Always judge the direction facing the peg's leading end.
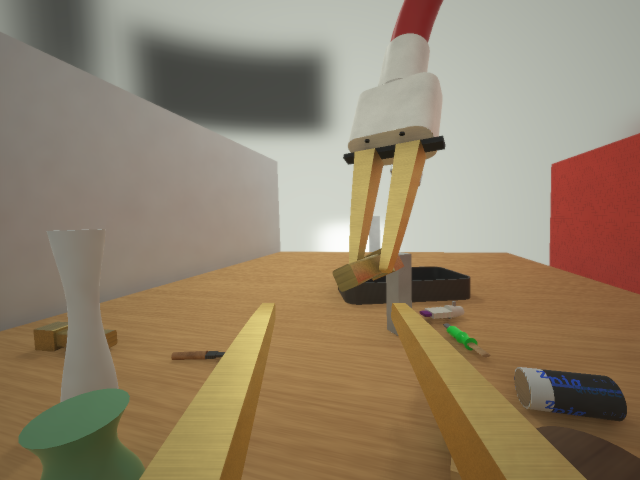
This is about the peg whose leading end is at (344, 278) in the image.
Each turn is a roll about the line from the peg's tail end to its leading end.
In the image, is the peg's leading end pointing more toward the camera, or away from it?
Toward
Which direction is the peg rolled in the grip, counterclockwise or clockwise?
Counterclockwise
